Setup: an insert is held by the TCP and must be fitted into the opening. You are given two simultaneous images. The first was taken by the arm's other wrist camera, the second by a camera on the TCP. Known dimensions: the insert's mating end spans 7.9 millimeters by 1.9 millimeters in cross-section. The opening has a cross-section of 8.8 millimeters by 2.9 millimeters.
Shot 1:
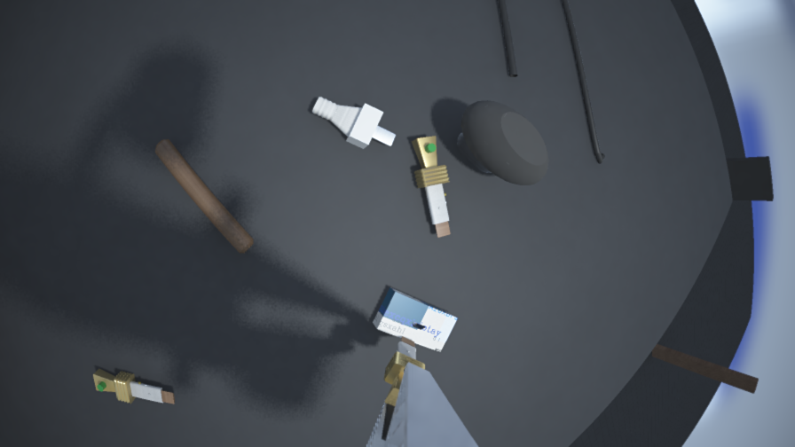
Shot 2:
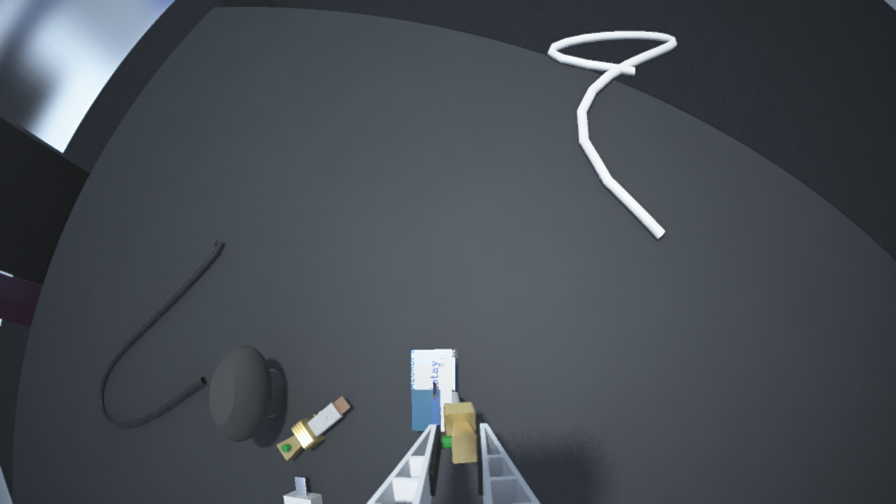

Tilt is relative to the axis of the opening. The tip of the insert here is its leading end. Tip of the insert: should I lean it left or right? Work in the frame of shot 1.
Left.
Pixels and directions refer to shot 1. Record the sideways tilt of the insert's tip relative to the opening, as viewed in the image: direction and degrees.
Right, 21.2°
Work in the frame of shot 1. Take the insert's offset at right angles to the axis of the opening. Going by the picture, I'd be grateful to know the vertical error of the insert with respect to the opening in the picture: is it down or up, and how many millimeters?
Down, 7.0 mm
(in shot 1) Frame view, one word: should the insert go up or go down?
up
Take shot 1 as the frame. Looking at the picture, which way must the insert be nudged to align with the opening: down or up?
Up
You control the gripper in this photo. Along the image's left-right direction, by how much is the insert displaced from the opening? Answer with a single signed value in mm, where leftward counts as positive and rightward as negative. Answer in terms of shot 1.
+6.4 mm
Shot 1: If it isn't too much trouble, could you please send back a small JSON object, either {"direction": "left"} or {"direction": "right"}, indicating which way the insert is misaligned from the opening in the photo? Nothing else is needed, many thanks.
{"direction": "left"}
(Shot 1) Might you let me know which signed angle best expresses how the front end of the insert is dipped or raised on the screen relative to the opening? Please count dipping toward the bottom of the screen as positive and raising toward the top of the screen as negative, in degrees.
-4.2°
